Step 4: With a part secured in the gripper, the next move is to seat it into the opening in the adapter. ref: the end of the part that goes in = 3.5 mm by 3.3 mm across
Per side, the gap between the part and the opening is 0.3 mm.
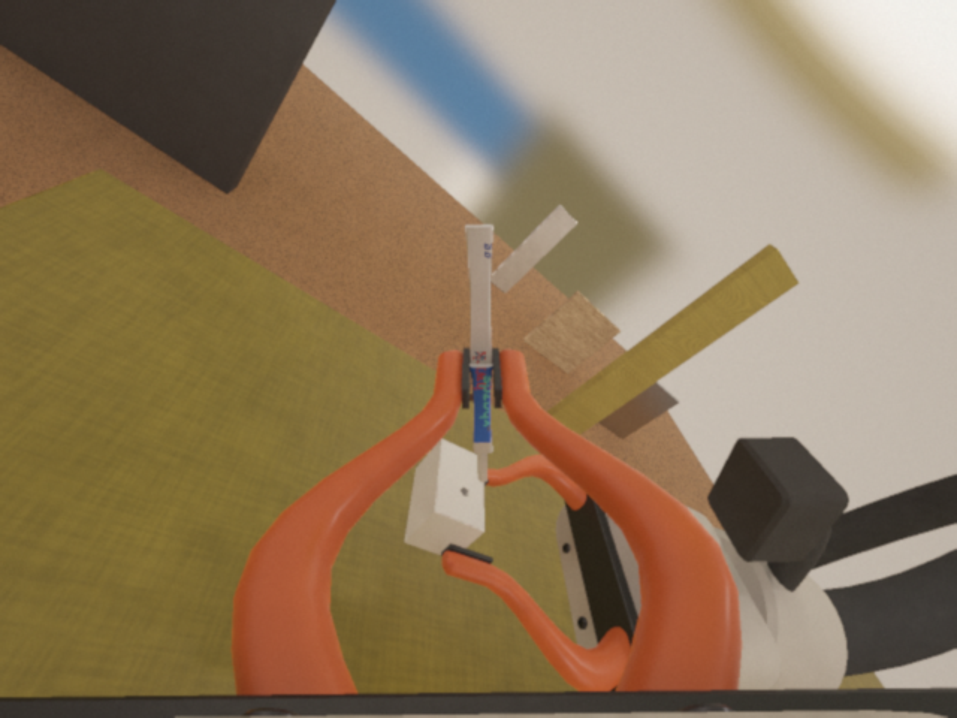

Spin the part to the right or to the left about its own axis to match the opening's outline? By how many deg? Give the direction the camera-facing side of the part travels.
Unclear from this view: somewhere between 36° left and 16° right. A closer look or another angle would help.
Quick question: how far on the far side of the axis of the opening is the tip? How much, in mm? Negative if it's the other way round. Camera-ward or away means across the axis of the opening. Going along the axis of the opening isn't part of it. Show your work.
Tip at (483, 478), opening at (464, 491)
Gap along the axis ≈ 13.4 mm
Pushed straight in, it lands at (461, 500)
Its miss has a component of 8.4 px nearer to the camera
Scale that way ≈ 2.03 px/mm
Offset = 8.4 / 2.03 = 4.1 mm
Answer: -4.1
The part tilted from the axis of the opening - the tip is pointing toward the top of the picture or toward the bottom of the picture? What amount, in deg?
28° down
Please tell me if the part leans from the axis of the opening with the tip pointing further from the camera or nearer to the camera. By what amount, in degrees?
21° further
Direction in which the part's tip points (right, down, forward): [0.02, 0.83, 0.56]
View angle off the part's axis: 39°
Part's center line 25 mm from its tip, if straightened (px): (530, 432)
